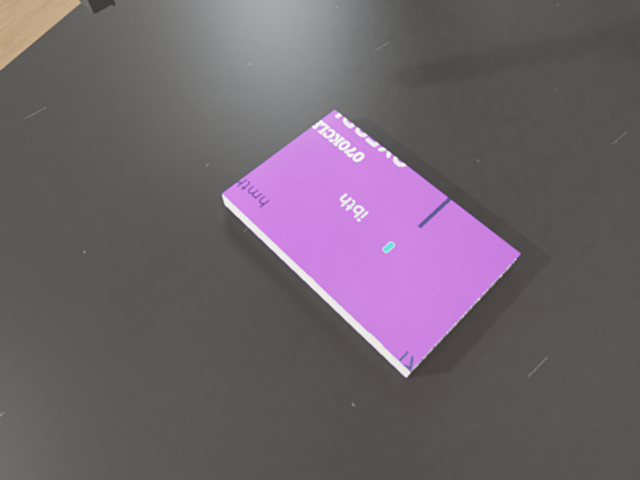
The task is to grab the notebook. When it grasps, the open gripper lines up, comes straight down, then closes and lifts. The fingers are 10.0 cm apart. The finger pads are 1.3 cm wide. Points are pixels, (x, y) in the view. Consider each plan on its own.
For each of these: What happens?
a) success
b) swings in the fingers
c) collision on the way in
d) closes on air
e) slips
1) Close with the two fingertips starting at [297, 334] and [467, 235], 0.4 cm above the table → c
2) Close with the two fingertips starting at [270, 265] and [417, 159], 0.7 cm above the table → a
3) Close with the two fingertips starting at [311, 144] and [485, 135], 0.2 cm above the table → c
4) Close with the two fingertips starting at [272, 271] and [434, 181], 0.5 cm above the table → a
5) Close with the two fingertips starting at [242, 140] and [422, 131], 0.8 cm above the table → e
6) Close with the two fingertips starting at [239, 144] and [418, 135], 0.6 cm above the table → e
